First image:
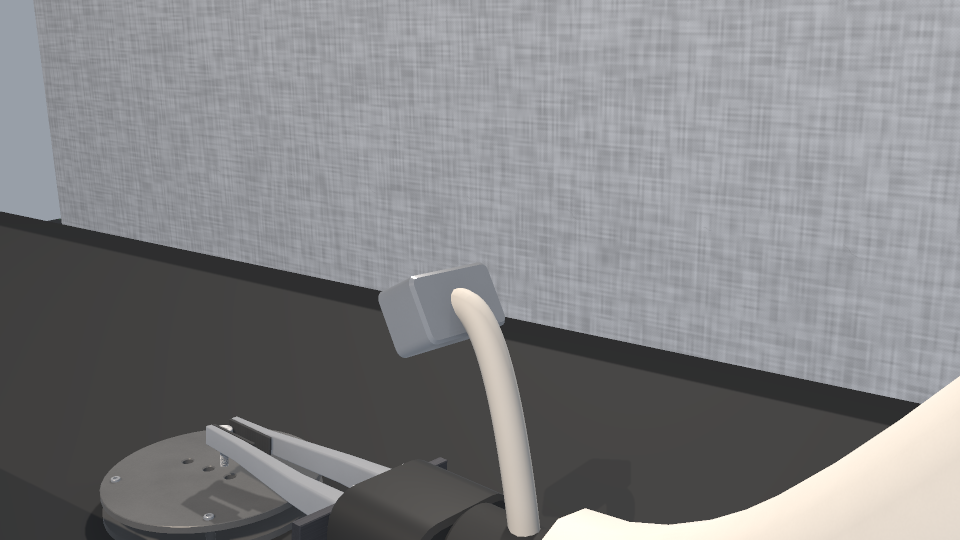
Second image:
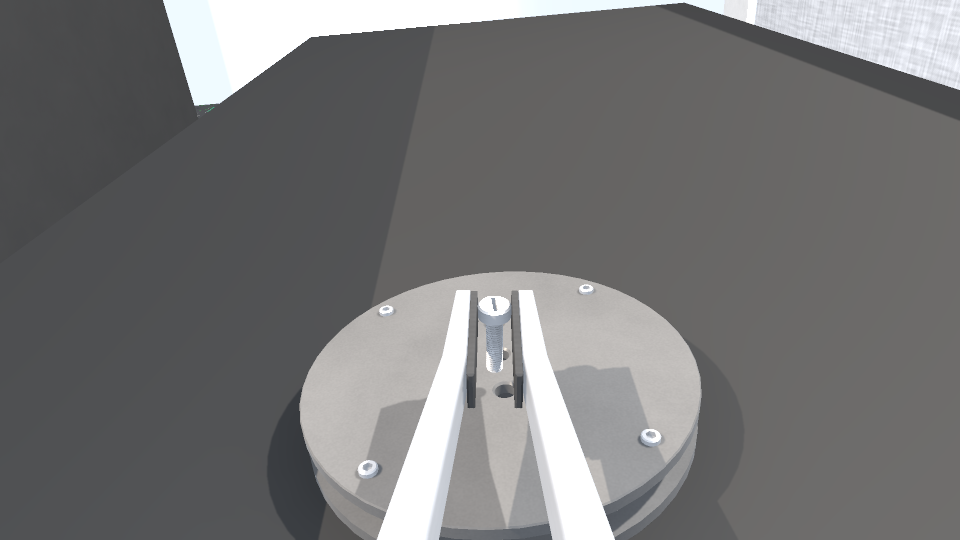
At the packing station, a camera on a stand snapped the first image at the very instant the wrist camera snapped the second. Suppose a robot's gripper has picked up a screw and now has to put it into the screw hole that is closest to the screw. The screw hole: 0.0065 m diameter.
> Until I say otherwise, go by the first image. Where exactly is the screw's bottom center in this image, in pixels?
(224, 465)
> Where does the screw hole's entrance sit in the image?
(230, 476)
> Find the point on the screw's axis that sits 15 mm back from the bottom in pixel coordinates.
(224, 441)
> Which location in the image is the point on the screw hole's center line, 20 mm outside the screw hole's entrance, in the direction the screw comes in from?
(227, 444)
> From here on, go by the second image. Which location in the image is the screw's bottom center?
(494, 367)
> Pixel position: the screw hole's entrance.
(505, 389)
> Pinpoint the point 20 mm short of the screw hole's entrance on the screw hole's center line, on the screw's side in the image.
(500, 335)
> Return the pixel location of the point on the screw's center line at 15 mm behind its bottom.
(494, 327)
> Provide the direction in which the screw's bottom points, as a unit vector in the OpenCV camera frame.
[0.02, 0.85, 0.52]
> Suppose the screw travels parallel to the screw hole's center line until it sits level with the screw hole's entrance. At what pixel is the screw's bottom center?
(496, 387)
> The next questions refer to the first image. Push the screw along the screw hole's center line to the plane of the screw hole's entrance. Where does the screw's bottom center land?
(225, 477)
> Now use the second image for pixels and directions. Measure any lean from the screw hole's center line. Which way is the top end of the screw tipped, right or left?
It's tipped right.
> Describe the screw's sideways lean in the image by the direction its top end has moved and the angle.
Right, 4°
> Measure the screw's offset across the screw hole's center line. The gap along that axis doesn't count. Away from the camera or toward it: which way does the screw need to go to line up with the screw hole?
toward
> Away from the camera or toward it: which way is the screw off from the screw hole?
away
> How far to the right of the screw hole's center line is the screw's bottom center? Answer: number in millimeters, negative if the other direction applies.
-2.6
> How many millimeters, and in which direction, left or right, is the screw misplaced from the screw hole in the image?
2.6 mm, left
